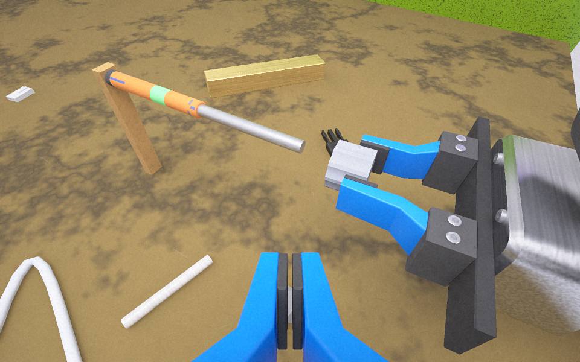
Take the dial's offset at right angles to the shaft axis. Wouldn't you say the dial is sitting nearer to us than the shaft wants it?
No
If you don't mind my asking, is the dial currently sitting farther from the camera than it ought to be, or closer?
farther
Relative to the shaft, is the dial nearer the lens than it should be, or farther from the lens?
Farther
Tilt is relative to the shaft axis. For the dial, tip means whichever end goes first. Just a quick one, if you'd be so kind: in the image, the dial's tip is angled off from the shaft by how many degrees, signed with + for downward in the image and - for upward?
+3°
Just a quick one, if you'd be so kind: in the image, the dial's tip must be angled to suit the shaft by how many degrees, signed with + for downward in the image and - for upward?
-3°
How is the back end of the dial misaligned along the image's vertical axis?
Tilted up
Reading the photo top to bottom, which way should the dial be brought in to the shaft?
Toward the top
